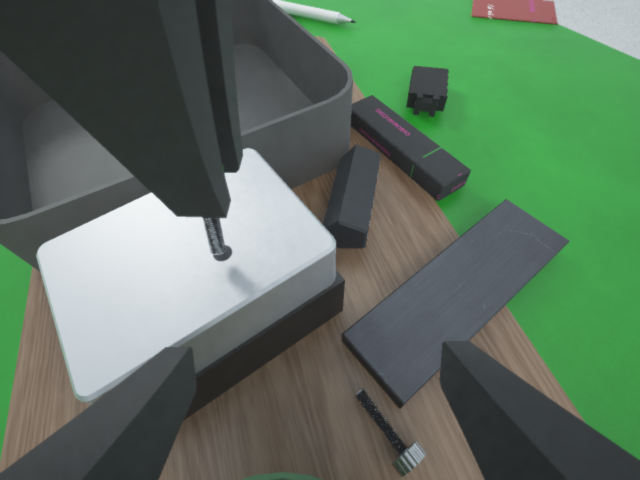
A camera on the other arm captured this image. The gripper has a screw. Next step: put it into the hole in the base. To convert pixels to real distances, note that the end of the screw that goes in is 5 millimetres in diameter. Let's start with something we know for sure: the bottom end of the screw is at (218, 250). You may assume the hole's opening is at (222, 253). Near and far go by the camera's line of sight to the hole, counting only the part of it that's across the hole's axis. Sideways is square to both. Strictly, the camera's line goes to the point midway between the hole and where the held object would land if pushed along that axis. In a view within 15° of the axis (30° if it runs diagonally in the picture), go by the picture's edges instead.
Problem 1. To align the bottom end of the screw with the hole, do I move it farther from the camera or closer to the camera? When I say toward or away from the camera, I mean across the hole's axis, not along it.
Farther
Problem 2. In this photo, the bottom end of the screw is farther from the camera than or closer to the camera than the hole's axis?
Closer
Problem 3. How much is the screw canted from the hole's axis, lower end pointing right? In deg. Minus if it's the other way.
-11
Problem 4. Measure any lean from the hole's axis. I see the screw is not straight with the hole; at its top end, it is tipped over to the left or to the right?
It is tipped to the right.
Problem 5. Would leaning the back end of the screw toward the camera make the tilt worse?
No
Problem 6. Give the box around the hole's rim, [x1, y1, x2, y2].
[212, 244, 232, 261]
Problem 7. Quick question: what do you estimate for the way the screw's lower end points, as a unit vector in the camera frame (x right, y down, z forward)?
[-0.01, 0.80, 0.60]
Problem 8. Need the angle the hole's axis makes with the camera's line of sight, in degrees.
36
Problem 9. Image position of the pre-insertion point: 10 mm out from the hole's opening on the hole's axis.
(214, 236)
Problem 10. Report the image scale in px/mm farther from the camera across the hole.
2.4
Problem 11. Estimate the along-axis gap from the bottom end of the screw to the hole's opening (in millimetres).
4.8
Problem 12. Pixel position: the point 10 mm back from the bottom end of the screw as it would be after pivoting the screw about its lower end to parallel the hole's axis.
(208, 232)
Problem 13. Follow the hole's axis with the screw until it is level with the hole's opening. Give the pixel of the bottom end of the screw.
(222, 258)
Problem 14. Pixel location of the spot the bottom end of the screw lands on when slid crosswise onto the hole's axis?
(218, 245)
